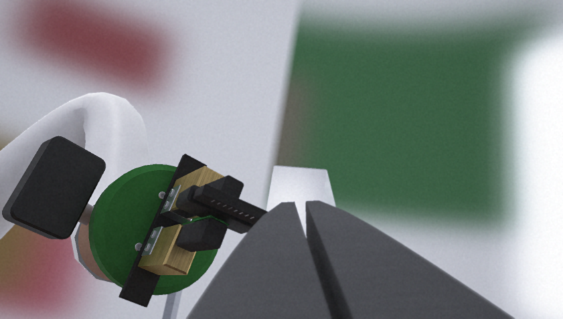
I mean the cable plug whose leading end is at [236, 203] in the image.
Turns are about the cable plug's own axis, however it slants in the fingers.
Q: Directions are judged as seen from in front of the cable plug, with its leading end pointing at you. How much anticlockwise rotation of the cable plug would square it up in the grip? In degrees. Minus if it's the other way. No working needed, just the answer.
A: -3

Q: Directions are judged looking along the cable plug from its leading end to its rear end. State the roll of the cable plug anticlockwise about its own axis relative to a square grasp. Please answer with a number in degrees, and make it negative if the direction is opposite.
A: 3

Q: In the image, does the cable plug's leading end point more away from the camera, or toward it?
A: toward

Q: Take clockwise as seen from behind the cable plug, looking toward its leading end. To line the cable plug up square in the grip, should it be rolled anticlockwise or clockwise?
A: anticlockwise

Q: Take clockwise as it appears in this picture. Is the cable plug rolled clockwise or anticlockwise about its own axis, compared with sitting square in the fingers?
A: anticlockwise
